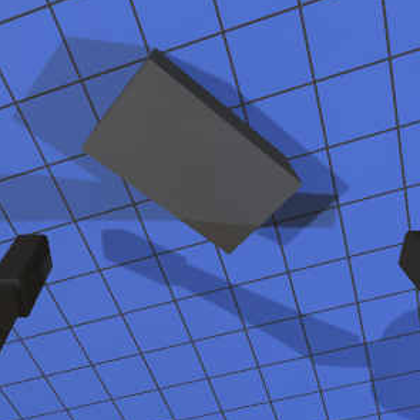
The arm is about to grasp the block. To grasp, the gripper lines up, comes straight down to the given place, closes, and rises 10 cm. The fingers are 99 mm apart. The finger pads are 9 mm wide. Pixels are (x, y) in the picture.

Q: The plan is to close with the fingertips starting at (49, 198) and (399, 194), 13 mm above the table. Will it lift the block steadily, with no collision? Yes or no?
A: No
